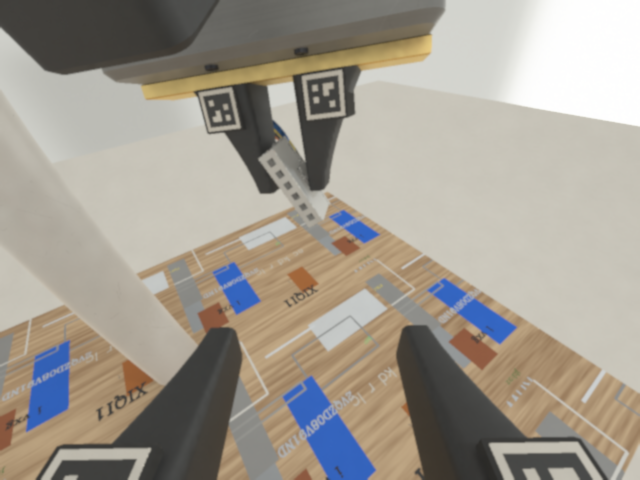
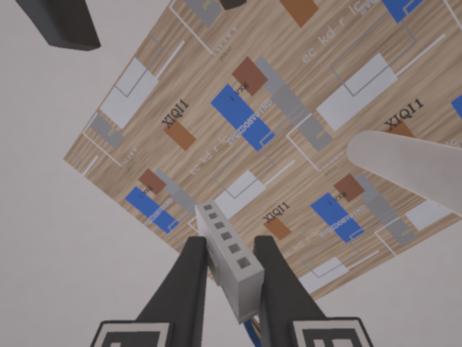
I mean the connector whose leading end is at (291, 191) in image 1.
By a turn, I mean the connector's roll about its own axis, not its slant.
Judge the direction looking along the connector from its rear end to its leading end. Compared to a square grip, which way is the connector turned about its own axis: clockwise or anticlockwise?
Clockwise
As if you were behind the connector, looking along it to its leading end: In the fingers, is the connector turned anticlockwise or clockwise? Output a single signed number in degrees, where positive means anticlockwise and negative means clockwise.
-26
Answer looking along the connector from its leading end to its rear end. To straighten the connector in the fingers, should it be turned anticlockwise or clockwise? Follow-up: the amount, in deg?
26 deg clockwise
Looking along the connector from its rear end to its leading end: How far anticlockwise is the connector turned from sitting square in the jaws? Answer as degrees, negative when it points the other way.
-26
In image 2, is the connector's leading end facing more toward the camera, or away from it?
Toward
